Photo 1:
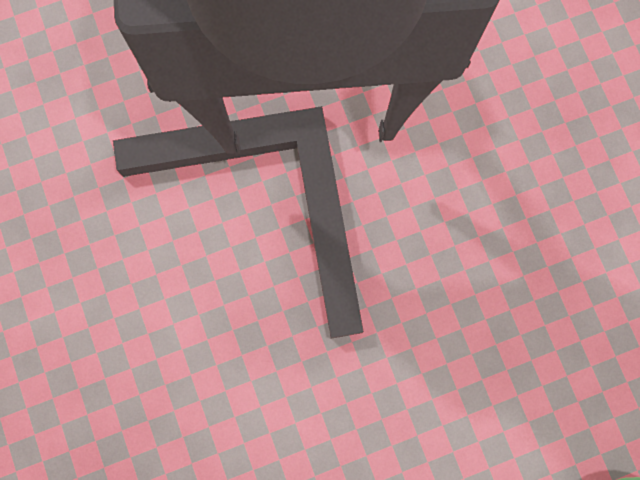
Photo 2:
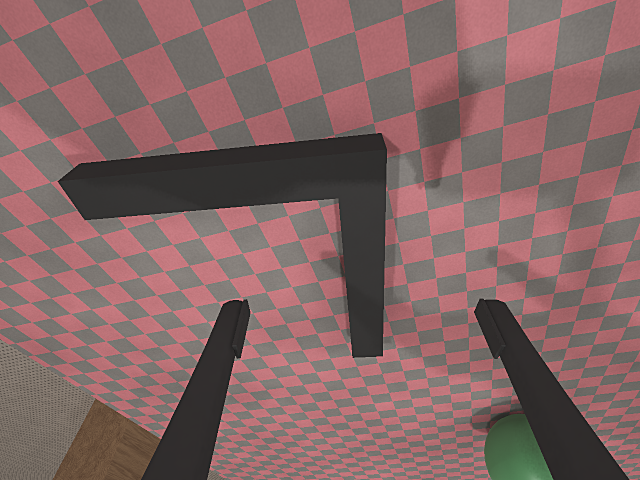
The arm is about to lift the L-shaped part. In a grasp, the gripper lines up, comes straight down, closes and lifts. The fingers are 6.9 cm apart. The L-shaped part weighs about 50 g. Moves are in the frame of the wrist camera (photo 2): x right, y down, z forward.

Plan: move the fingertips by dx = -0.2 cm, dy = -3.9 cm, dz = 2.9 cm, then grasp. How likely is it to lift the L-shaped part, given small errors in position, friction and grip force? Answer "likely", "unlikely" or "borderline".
unlikely
